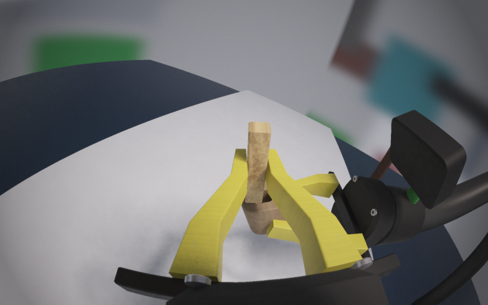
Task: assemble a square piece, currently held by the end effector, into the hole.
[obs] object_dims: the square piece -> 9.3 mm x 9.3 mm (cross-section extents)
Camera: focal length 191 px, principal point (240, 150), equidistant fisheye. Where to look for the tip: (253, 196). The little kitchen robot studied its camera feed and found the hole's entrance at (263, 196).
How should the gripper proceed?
Swing the square piece's tail end 15 degrees left and 2 degrees farther from the camera, pivoting on its tip. Roll it 4 degrees counterclockwise, as seen from its tail end. Move the square piece 5.2 mm right and 2.4 mm farther from the camera. Then slide it straight in.
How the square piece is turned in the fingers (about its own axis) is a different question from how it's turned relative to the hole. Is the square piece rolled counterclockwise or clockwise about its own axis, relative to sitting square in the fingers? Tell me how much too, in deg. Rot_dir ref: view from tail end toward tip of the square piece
4 degrees clockwise
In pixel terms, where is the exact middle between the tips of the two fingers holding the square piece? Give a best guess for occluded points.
(255, 158)
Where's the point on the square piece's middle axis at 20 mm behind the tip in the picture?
(256, 169)
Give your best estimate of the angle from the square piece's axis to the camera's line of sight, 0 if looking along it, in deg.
42
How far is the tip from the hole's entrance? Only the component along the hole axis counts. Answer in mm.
4.6 mm
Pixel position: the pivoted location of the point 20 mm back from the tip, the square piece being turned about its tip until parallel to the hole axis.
(245, 170)
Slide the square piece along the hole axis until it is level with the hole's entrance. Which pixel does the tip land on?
(255, 201)
